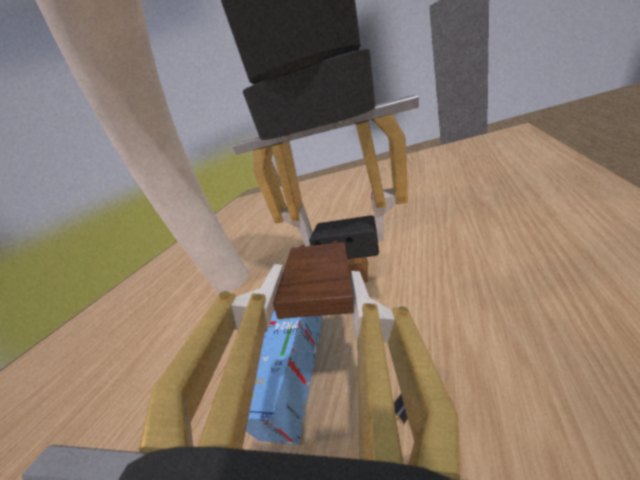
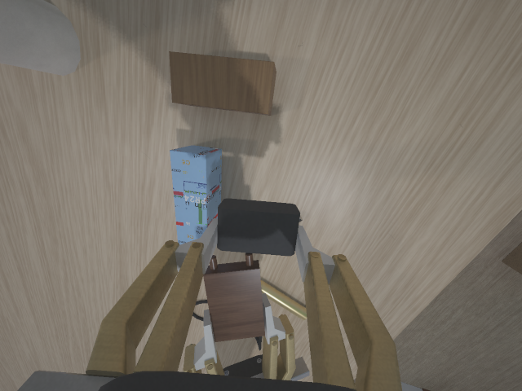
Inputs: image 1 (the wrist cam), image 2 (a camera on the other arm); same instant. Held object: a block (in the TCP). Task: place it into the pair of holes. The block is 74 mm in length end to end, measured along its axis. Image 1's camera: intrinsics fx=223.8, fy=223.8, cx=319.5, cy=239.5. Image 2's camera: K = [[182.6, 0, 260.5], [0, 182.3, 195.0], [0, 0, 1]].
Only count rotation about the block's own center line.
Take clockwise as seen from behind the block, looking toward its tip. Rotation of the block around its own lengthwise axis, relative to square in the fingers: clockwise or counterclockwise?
Counterclockwise
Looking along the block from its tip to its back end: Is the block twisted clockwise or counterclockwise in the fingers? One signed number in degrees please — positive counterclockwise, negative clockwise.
-12
